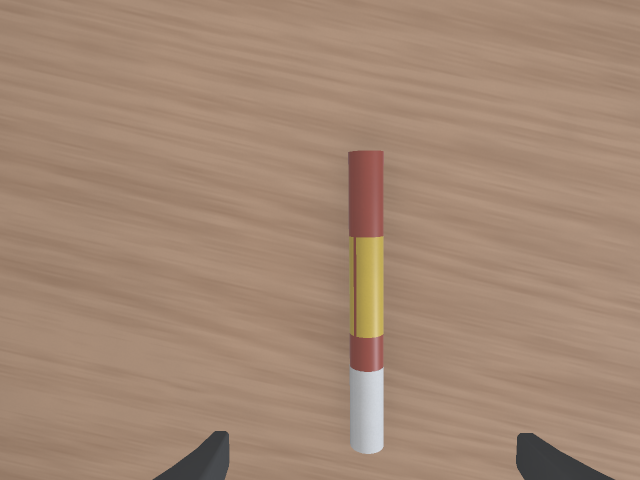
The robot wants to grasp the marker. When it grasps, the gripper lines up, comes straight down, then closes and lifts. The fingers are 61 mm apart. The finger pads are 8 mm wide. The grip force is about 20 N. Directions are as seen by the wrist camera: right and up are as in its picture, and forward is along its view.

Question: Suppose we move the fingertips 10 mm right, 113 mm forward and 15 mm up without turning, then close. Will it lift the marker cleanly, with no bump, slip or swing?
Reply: Yes

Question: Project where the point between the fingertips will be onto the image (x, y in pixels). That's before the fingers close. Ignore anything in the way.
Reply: (364, 302)

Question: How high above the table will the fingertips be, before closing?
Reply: 6 mm

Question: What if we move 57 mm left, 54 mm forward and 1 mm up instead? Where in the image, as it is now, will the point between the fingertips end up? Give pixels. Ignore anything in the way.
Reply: (184, 366)

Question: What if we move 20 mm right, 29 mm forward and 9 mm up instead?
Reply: (429, 367)

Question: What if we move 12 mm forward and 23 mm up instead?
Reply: (366, 329)

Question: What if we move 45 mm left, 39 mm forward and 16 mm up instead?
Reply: (209, 333)
